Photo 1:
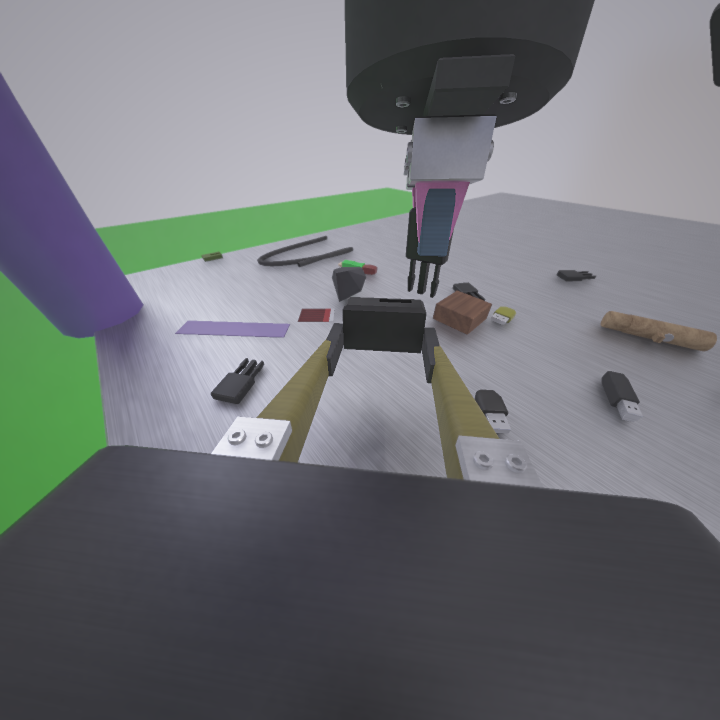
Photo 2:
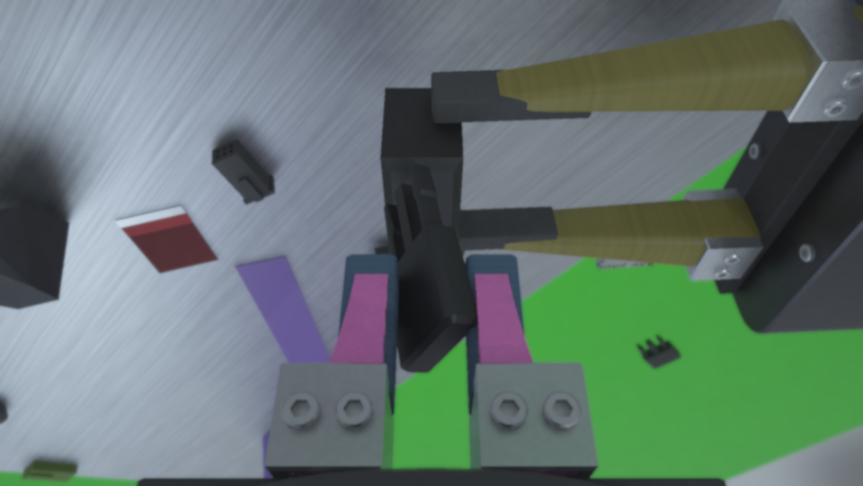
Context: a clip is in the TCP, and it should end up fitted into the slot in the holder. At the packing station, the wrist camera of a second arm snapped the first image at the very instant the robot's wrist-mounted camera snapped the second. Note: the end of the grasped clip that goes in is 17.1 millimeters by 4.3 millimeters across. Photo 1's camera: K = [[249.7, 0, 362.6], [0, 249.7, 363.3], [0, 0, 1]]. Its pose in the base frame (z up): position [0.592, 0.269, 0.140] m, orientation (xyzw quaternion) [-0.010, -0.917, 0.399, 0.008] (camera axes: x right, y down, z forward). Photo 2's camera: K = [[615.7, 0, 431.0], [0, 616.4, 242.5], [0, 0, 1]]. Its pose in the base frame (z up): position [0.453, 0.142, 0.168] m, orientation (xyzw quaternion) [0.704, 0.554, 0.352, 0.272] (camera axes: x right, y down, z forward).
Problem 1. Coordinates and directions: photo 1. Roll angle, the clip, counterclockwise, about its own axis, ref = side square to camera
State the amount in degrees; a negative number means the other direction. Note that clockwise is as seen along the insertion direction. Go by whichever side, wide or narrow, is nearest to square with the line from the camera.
-20.6
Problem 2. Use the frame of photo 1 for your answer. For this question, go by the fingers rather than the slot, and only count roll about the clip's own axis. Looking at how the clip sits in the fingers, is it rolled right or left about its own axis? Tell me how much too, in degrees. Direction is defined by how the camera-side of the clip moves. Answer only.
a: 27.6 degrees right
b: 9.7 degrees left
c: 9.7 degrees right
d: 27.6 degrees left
d
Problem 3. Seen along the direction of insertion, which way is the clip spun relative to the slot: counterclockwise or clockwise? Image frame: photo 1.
It's spun clockwise.
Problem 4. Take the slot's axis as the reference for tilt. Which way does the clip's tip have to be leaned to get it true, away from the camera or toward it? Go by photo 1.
Toward
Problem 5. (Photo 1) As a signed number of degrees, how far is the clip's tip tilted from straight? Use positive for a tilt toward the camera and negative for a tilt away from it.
-10.3°
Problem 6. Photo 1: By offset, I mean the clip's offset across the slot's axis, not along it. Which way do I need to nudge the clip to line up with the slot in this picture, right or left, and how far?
Left, 14 mm
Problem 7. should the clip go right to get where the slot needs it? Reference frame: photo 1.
no
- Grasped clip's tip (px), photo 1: [421, 293]
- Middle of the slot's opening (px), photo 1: [395, 300]
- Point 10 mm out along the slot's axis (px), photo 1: [396, 283]
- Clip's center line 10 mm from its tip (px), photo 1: [423, 275]
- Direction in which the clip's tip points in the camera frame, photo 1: [0.02, 0.74, 0.67]
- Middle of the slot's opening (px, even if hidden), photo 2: [412, 211]
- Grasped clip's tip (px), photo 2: [405, 188]
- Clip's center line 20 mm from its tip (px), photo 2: [420, 260]
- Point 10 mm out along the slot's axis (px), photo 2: [411, 244]
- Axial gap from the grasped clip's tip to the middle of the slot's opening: 0.5 cm
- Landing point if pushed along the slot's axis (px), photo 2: [406, 172]
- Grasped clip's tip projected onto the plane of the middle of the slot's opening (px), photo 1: [420, 301]
